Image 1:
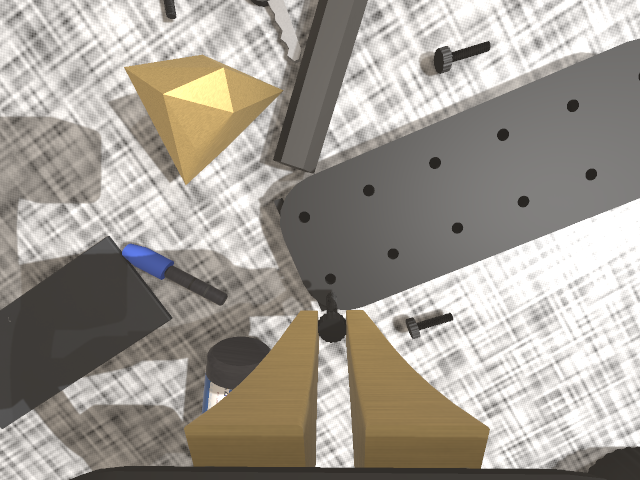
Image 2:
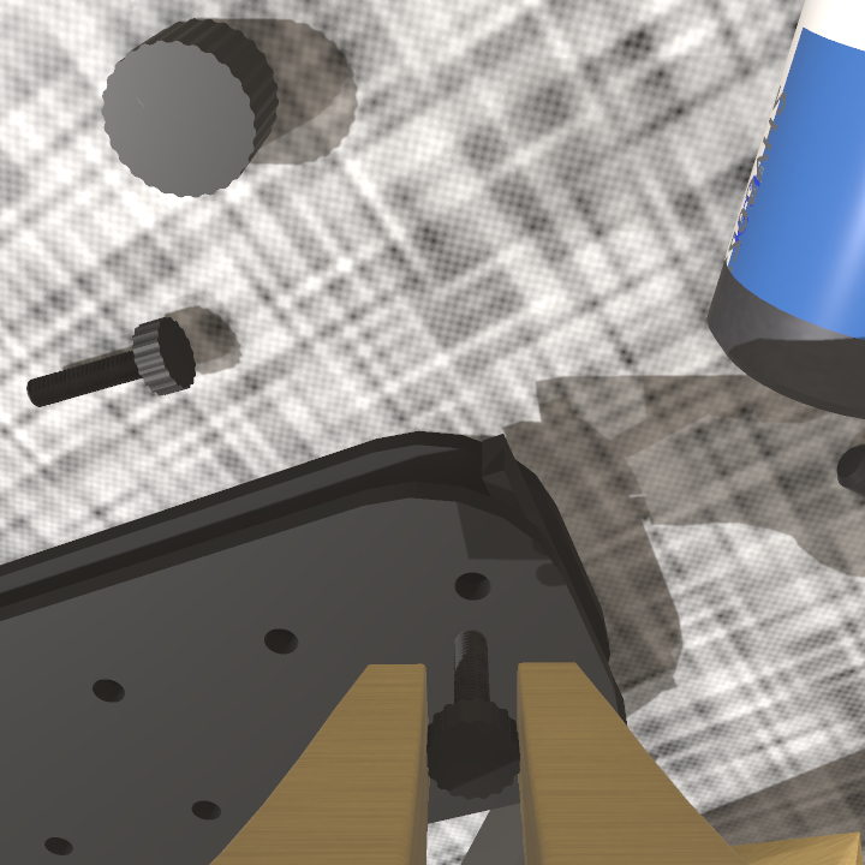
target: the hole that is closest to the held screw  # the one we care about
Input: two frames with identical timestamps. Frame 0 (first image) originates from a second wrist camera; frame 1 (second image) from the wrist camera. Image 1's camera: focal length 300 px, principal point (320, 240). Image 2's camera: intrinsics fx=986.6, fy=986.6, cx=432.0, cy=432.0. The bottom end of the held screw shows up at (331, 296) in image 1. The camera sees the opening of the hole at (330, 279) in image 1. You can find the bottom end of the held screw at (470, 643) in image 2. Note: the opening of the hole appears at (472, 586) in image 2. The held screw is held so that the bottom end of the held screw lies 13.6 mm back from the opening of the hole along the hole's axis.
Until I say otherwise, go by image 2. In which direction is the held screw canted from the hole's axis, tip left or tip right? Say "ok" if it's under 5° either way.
ok

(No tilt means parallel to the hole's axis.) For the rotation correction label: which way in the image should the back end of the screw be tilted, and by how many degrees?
Left, 2°

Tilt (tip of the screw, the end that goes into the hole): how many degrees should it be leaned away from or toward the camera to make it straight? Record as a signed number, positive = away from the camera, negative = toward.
-12°

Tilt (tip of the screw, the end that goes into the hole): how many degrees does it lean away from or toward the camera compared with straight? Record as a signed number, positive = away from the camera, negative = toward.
12°

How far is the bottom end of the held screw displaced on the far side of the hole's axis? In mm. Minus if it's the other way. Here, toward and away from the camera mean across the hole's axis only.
-2.9

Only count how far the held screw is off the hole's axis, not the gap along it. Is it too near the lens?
Yes
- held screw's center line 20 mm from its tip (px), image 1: (332, 328)
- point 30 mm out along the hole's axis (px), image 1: (333, 304)
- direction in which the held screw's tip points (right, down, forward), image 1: [0.03, -0.35, 0.94]
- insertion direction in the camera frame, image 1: [0.00, -0.16, 0.99]
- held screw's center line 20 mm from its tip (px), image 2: (473, 753)
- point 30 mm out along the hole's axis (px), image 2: (467, 773)
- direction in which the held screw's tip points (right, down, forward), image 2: [0.03, -0.35, 0.94]
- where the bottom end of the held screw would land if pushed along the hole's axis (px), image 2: (473, 569)
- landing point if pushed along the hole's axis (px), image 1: (330, 285)
